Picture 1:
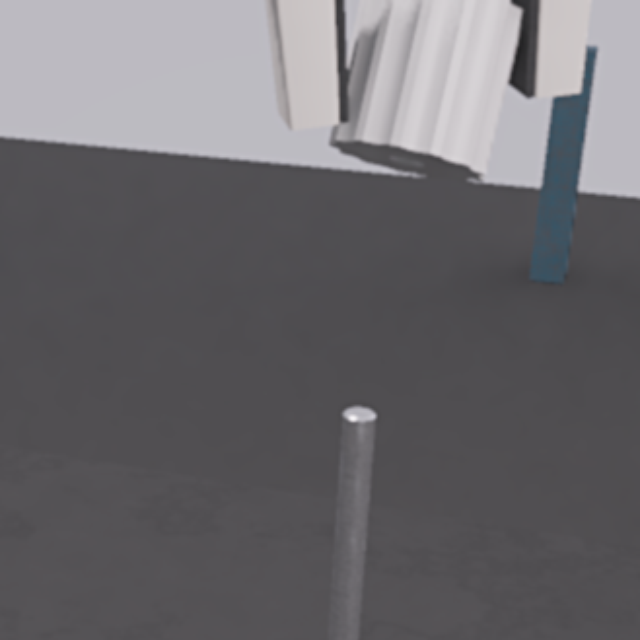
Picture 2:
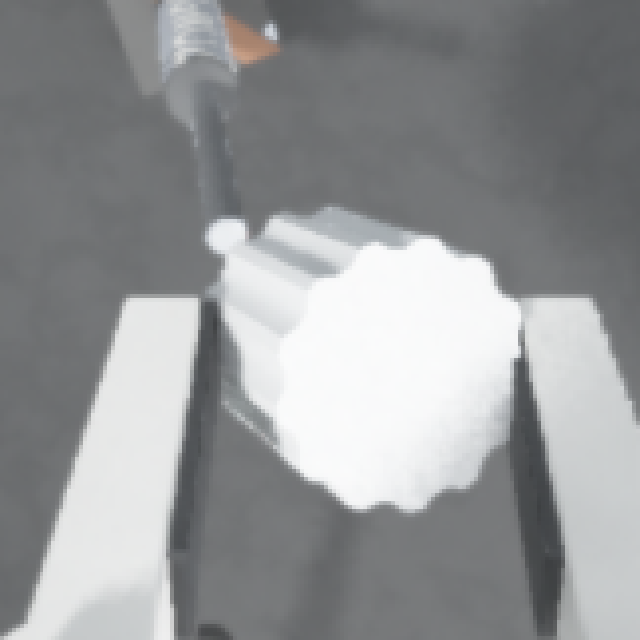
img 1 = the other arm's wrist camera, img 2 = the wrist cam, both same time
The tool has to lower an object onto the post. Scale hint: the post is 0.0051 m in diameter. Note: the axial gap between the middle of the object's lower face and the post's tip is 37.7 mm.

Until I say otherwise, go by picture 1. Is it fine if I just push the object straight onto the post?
No. Swing the object's rear end 9° to the left and 18° nearer to the camera, pivoting on its leading end. Move the object 4.3 mm to the left and 7.9 mm nearer to the camera. Then push it straight on.
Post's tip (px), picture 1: (359, 412)
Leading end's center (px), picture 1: (406, 161)
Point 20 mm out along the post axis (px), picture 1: (368, 288)
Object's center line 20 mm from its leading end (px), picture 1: (437, 26)
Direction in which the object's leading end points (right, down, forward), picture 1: [-0.22, 0.97, 0.12]
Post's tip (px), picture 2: (227, 237)
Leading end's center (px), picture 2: (312, 324)
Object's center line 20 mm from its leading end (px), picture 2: (390, 367)
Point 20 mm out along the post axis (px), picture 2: (239, 307)
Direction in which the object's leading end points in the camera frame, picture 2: [-0.36, -0.10, 0.93]
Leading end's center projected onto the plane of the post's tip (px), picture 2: (276, 188)
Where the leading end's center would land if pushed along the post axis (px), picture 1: (387, 397)
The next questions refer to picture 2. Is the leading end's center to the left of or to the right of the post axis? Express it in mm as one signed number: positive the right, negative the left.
+7.4
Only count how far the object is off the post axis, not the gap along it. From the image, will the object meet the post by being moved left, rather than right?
Yes
